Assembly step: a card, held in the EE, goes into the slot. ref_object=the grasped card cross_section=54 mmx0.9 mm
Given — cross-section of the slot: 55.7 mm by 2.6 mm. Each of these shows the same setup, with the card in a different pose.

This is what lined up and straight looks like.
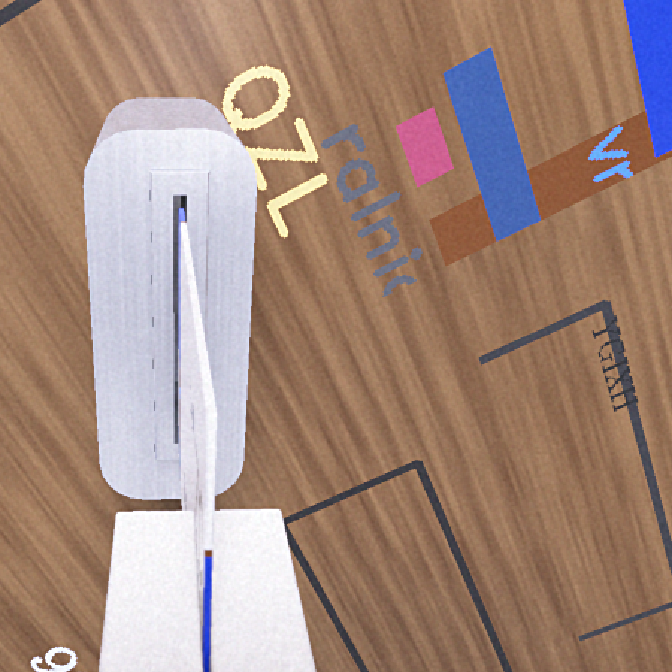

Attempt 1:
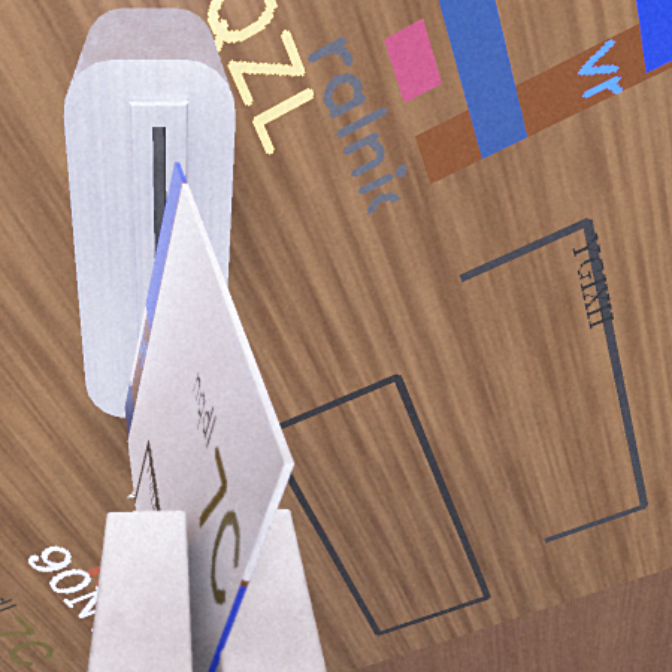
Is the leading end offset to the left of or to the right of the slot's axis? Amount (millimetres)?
Left, 2.5 mm
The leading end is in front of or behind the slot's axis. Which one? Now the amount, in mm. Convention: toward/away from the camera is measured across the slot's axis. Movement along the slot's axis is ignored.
In front, 1.1 mm
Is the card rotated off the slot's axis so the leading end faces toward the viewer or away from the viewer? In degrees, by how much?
0°
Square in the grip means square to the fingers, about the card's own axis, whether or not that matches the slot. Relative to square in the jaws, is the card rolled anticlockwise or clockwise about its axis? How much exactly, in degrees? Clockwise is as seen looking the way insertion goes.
Clockwise, 12°
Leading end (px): (148, 298)
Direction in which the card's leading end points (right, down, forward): [-0.12, -0.61, 0.78]

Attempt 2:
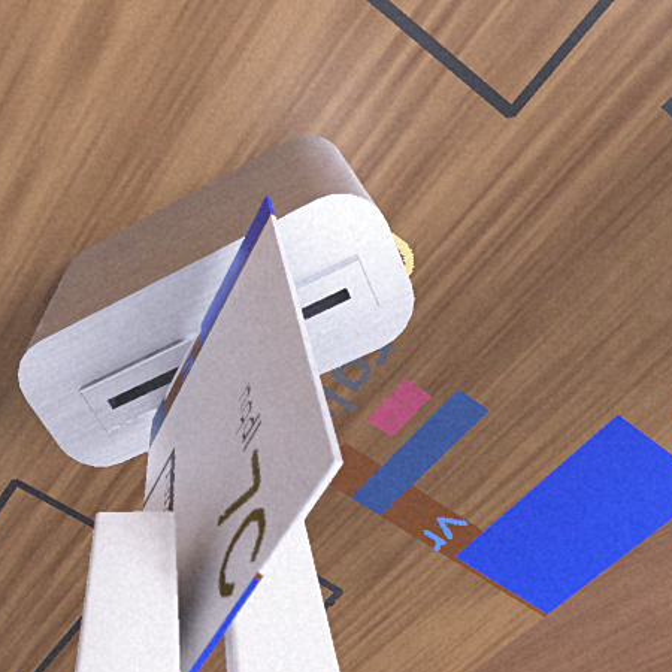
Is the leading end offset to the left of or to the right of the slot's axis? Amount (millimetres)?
Left, 3.7 mm
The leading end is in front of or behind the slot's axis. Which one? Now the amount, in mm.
In front, 7.9 mm
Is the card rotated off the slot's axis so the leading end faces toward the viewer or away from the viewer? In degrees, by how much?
Toward, 2°
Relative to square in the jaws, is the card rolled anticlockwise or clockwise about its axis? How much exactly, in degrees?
Clockwise, 24°
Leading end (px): (205, 318)
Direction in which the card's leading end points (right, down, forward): [0.02, -0.56, 0.83]

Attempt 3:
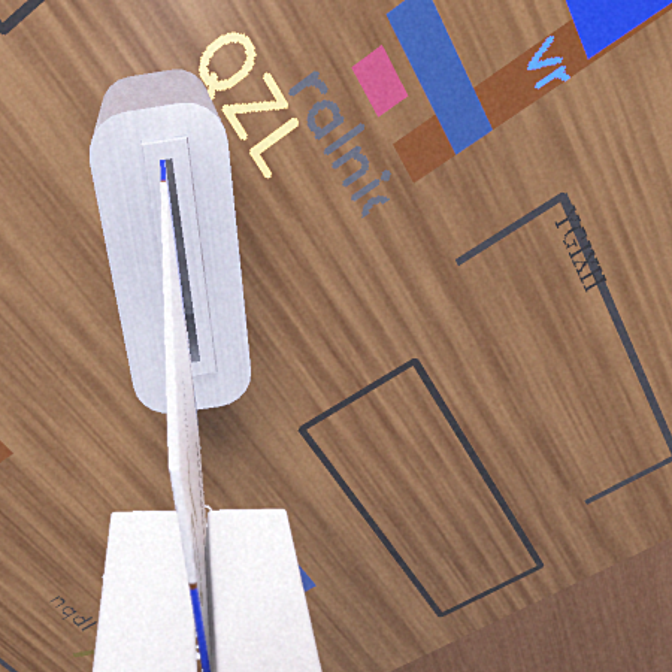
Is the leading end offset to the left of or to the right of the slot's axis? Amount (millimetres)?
Left, 1.2 mm
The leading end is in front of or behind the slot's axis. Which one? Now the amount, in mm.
In front, 13.0 mm
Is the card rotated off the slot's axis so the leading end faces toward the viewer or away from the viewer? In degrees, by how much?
Toward, 5°
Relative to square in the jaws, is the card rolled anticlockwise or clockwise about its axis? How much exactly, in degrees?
Anticlockwise, 7°
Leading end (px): (180, 296)
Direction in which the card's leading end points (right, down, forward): [-0.03, -0.62, 0.79]

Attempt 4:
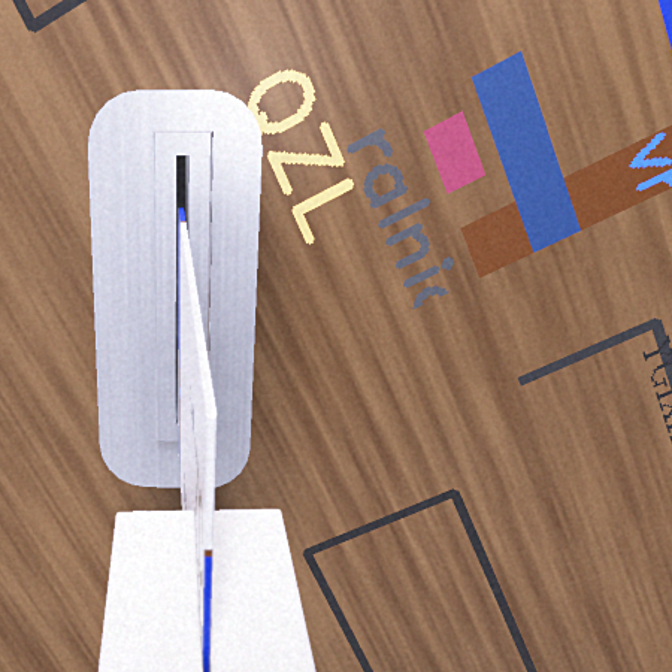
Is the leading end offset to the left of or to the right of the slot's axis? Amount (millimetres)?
Right, 0.1 mm
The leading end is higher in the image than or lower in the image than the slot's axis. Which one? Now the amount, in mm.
Lower, 7.9 mm
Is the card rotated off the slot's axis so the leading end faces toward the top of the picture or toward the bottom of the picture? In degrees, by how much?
Up, 7°
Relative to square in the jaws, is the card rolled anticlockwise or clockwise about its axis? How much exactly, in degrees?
0°
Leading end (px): (180, 341)
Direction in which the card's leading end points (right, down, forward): [-0.03, -0.49, 0.87]

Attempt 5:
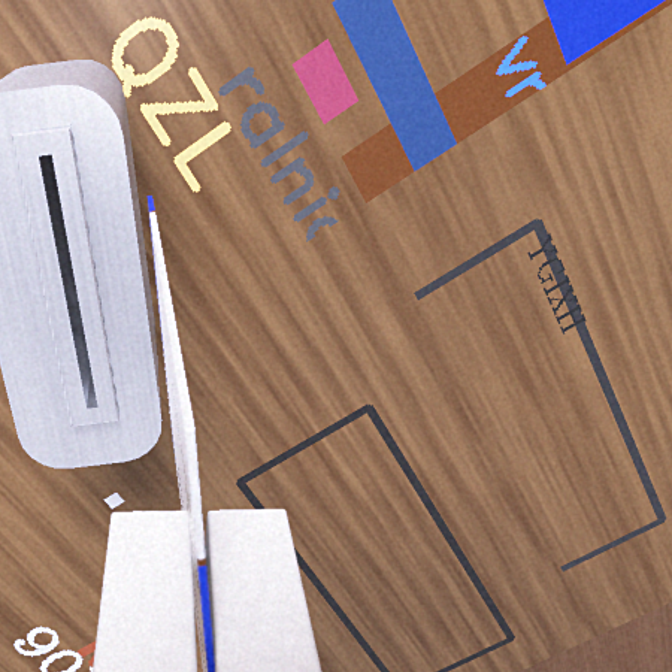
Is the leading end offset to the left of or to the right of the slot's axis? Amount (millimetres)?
Right, 19.5 mm
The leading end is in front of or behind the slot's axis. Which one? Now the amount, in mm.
Behind, 2.8 mm
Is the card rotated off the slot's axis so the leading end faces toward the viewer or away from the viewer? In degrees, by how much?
Toward, 1°
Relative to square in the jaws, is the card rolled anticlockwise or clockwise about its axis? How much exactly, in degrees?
Anticlockwise, 5°
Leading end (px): (163, 330)
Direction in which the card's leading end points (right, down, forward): [-0.07, -0.52, 0.85]

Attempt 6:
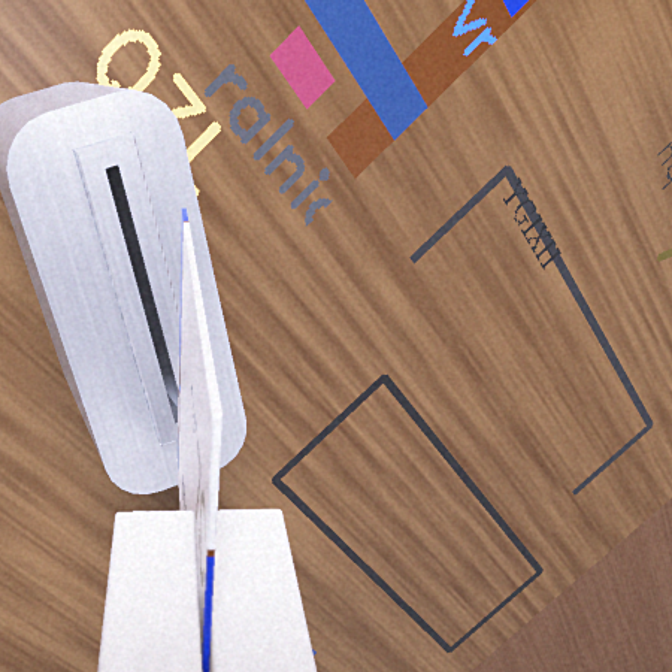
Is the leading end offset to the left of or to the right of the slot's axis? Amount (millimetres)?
Right, 5.7 mm
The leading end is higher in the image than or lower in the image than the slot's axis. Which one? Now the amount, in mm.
Lower, 7.1 mm
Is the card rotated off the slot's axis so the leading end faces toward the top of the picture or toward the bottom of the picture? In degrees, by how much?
Up, 3°
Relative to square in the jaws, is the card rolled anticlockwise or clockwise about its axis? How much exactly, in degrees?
Clockwise, 1°
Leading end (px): (181, 341)
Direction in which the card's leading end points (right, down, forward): [-0.03, -0.49, 0.87]

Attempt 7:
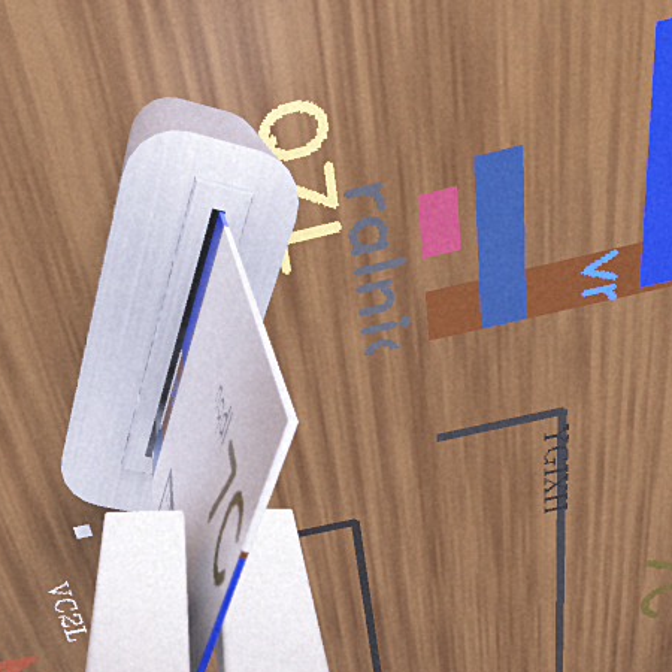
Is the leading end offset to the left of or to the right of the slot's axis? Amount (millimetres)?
Right, 0.7 mm
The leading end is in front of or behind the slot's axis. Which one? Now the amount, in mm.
In front, 0.4 mm
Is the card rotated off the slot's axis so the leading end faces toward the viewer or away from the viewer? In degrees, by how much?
0°
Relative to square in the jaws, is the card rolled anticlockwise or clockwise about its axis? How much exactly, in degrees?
Clockwise, 15°
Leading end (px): (185, 341)
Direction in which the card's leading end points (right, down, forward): [-0.03, -0.49, 0.87]
